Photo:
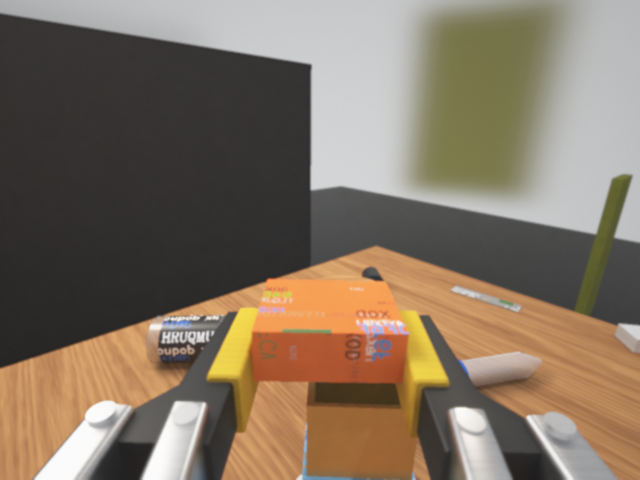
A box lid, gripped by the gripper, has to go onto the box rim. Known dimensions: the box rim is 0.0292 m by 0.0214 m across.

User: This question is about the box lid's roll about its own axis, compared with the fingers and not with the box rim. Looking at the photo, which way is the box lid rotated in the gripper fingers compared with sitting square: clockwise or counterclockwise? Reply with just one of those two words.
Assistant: counterclockwise
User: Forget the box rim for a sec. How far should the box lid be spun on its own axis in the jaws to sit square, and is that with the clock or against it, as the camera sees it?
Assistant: 2 degrees with the clock
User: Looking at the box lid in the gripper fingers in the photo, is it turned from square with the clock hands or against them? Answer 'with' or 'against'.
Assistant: against
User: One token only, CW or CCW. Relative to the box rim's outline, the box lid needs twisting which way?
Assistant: CW
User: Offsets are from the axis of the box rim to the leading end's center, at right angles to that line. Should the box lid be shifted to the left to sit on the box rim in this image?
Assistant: No
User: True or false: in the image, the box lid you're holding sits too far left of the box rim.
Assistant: True
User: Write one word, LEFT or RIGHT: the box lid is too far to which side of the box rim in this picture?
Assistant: LEFT
